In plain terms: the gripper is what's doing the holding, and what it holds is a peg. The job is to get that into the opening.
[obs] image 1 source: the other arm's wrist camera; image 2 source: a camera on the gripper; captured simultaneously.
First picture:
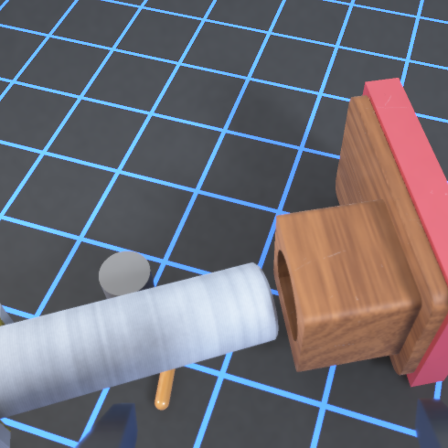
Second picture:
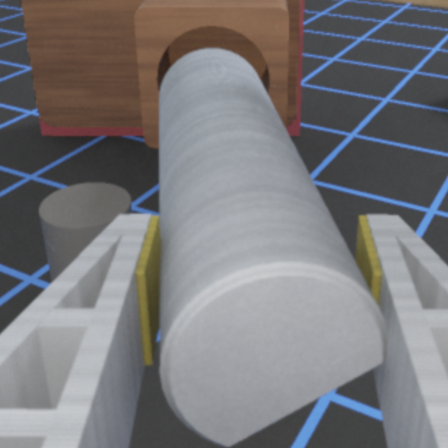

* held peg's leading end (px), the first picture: (265, 301)
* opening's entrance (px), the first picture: (287, 295)
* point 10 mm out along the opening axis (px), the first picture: (259, 299)
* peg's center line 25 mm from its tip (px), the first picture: (198, 319)
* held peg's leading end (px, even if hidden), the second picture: (211, 98)
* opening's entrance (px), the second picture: (213, 81)
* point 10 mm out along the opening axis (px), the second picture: (211, 93)
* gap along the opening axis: 8.0 mm
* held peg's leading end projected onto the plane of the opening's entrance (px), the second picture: (213, 88)
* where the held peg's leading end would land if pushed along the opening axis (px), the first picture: (286, 297)
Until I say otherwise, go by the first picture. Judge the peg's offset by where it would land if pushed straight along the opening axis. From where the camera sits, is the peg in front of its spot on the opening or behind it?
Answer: behind
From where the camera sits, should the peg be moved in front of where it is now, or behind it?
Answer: in front
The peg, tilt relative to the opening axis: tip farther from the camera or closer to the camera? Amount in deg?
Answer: 7° farther
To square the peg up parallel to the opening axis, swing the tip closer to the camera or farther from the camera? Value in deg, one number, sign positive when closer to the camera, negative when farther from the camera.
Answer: 7
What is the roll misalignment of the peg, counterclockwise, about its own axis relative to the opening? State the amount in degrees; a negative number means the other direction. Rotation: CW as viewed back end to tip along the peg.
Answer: 29
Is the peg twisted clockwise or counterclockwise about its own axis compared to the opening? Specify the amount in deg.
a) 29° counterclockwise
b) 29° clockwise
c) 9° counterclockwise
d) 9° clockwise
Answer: a
